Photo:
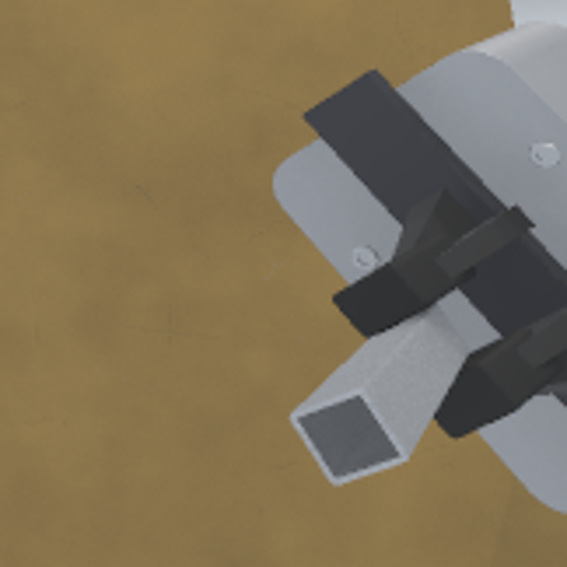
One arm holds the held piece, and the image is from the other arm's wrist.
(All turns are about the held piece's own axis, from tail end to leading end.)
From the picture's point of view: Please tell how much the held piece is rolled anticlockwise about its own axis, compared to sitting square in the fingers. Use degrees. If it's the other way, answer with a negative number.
-7

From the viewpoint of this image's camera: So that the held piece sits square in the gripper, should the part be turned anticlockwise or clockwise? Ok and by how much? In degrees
Anticlockwise, 7°
